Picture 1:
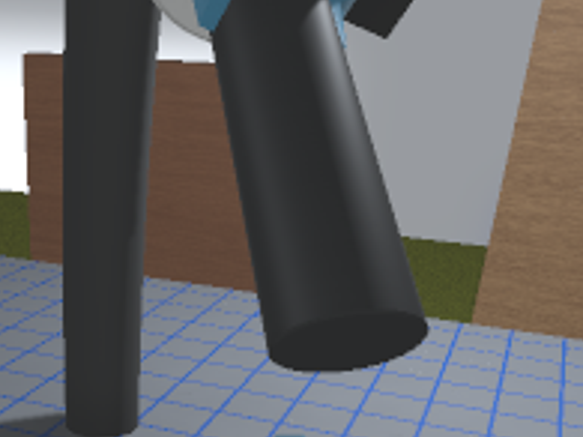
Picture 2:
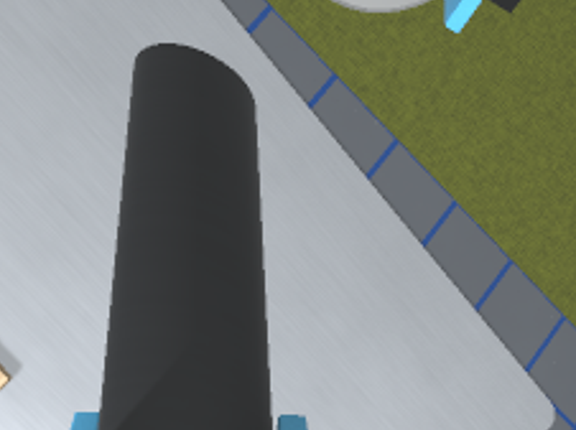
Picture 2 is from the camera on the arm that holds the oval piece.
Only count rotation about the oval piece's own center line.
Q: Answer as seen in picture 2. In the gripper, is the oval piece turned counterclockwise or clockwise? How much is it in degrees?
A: 29 deg clockwise
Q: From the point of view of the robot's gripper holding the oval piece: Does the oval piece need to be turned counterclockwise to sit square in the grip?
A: Yes
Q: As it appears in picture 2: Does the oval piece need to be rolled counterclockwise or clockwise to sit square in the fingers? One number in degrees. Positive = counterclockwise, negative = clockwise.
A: 29
